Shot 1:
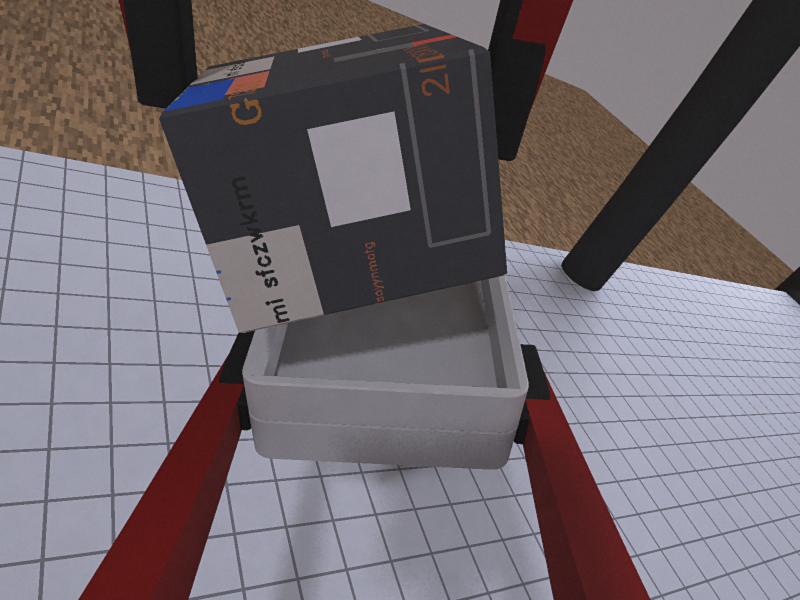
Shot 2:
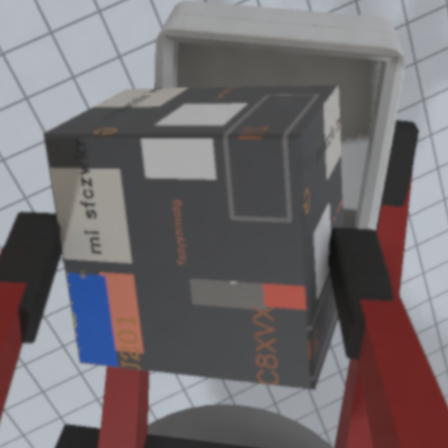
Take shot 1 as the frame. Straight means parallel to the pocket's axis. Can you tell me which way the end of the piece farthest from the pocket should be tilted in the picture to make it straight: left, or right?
Right
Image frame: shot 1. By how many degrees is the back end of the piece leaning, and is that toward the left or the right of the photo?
12°, toward the left.
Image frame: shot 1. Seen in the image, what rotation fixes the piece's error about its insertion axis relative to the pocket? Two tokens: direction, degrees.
clockwise 10
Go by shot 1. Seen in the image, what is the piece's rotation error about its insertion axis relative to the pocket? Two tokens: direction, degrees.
anticlockwise 10
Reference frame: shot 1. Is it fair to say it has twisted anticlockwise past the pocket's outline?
Yes
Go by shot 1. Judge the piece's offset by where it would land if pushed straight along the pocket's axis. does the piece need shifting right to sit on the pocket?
yes
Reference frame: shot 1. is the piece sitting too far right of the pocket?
no
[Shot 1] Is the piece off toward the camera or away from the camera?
toward the camera
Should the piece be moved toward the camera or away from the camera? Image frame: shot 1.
away from the camera
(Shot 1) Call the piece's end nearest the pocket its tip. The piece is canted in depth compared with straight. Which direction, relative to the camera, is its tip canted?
Toward the camera
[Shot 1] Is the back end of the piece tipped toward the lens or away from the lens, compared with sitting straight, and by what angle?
Away from the lens, 8°
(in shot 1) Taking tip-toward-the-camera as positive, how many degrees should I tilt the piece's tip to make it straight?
-8 degrees
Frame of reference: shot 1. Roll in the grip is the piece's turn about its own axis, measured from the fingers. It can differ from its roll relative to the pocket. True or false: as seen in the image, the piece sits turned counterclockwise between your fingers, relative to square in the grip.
True
